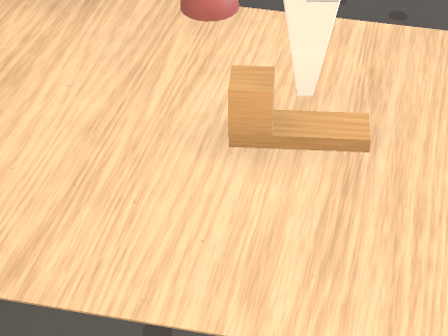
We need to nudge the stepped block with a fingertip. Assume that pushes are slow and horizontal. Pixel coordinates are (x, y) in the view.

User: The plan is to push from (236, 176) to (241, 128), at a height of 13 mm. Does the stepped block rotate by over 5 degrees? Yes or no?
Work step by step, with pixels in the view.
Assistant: In the view, it goes mostly up.
The center of mass is at (275, 115).
The push's line passes left of the center of mass.
Pushing up, left of the center of mass, turns it clockwise.
Answer: Yes
